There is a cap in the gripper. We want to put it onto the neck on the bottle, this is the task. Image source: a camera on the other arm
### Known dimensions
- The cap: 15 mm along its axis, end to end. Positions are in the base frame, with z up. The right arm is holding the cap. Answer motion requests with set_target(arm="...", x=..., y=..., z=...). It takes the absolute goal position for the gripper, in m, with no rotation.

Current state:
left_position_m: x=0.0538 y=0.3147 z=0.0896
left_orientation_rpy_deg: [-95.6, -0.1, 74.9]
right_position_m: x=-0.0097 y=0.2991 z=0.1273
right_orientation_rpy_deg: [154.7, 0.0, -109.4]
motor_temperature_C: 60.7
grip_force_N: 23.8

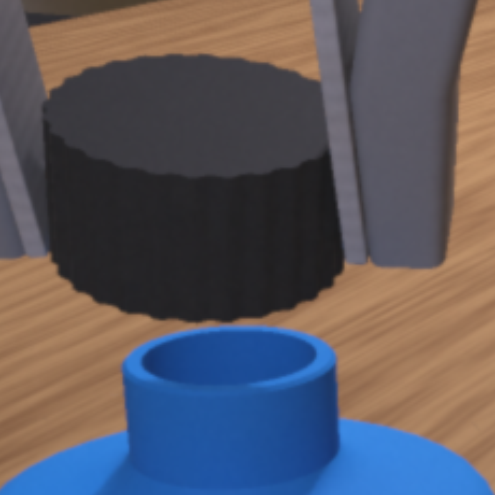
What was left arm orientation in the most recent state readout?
[-95.6, -0.1, 74.9]

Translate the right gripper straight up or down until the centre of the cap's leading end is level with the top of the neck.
set_target(arm="right", x=-0.0097, y=0.2991, z=0.1140)

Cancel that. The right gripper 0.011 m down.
set_target(arm="right", x=-0.0097, y=0.2991, z=0.1163)
